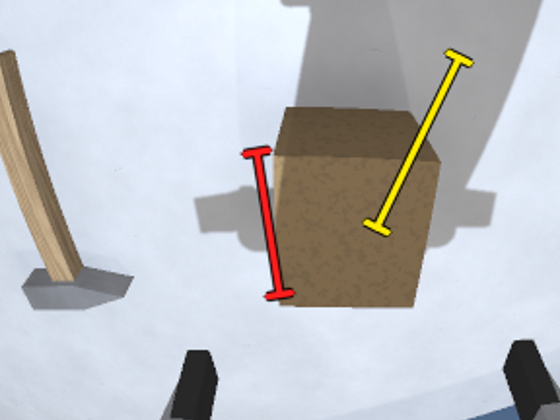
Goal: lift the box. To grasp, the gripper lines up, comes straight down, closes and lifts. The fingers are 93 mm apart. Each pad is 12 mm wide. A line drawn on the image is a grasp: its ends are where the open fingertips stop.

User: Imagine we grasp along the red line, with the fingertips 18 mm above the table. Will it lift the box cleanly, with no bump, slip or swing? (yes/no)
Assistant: no
